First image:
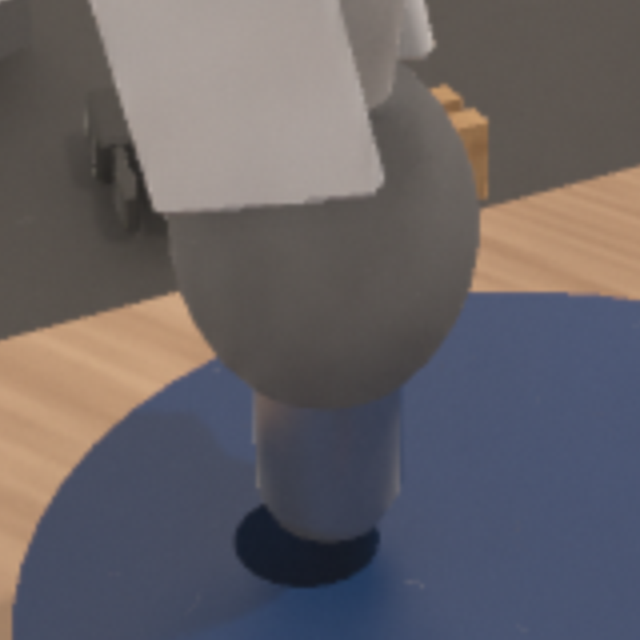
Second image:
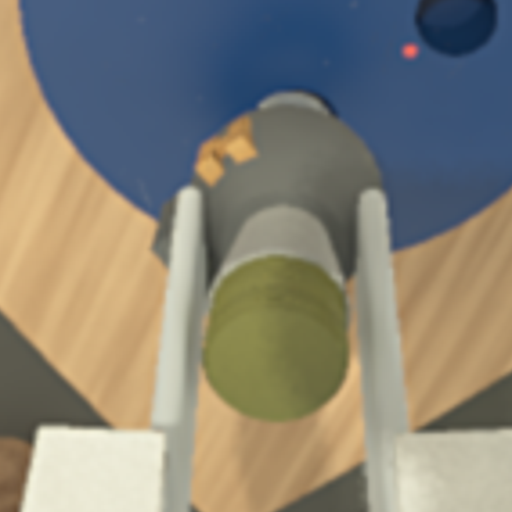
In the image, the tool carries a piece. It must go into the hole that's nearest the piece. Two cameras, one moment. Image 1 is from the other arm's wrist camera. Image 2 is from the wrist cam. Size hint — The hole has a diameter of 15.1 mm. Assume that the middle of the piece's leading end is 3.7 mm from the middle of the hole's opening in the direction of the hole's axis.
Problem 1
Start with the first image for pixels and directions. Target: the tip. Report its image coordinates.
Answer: (329, 505)
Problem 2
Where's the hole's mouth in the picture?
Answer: (306, 539)
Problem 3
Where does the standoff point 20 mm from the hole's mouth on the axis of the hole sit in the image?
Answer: (302, 380)
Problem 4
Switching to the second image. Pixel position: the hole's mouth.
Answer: (299, 128)
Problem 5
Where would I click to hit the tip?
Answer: (291, 124)
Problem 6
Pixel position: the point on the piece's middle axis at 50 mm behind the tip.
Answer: (283, 251)
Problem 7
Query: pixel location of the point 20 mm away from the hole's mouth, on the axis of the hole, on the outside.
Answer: (298, 172)
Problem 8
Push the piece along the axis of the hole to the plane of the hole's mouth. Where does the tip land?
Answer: (292, 117)
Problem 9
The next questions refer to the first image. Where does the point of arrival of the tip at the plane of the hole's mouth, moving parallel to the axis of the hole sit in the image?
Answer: (329, 533)
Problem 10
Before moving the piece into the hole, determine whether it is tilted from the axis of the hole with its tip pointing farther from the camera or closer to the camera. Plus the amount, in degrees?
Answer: closer, 1 degree
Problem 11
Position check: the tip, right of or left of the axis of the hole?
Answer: right
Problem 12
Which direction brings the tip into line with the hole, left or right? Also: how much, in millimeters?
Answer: left, 2.4 mm
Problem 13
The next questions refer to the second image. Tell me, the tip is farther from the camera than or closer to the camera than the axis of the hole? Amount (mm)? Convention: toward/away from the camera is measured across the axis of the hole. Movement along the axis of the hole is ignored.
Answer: closer, 2.2 mm
